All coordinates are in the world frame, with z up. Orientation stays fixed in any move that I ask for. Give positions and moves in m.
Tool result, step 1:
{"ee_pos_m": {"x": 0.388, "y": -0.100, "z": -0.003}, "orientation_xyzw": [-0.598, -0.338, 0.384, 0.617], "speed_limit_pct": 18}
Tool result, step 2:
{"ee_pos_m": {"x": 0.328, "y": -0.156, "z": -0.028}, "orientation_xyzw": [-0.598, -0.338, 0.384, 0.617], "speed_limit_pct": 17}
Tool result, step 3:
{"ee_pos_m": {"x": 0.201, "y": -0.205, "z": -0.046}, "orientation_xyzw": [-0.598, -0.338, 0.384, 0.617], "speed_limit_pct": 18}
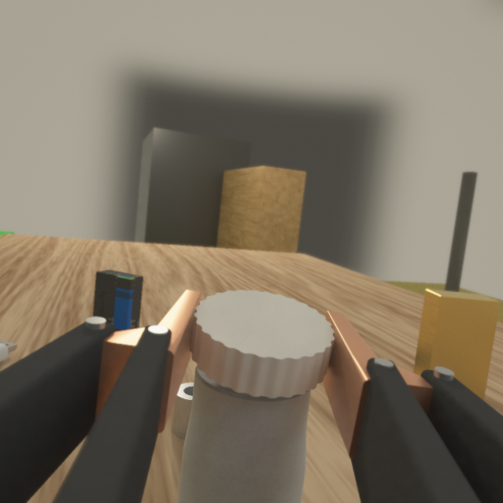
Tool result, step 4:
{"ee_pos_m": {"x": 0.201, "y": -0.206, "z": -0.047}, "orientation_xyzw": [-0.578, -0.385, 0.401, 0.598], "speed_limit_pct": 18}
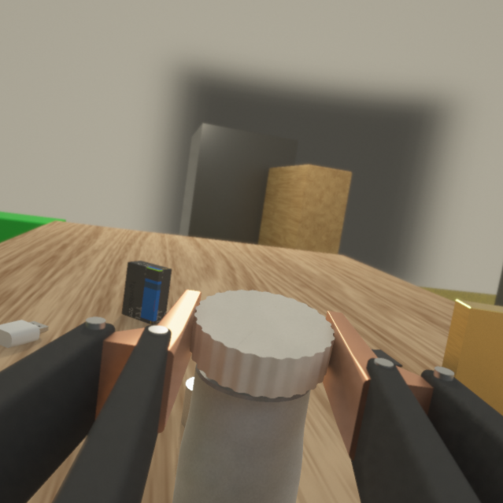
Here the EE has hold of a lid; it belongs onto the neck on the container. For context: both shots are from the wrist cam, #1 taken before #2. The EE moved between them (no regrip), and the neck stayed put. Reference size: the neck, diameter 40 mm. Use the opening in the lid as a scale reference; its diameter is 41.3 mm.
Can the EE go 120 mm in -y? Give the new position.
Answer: {"x": 0.201, "y": -0.326, "z": -0.047}

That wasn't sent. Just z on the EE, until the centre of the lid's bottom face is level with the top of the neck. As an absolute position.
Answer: {"x": 0.201, "y": -0.206, "z": -0.055}
